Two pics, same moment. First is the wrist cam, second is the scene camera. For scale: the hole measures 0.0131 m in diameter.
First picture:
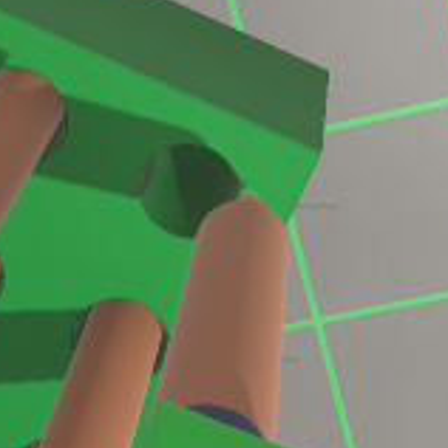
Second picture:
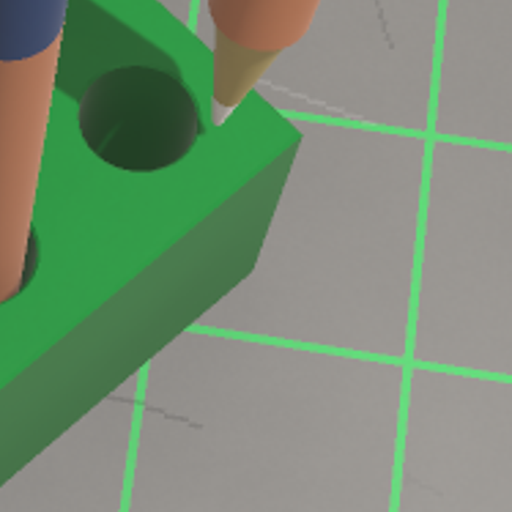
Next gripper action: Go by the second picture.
Swing the held part's tail end 2° left and 5° to the near side, pivoting on its leading end. Move the held part 8.5 mm left. Then push it straight in.
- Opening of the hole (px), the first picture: (188, 192)
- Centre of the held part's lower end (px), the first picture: (250, 194)
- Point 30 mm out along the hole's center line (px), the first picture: (160, 285)
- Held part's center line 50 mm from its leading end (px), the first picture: (228, 327)
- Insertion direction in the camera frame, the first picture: [0.09, -0.44, 0.89]
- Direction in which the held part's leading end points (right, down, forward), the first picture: [0.07, -0.35, 0.93]
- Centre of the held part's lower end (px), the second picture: (217, 121)
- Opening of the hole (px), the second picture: (138, 116)
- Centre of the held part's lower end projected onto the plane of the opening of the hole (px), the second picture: (213, 135)
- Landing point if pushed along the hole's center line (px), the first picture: (252, 185)
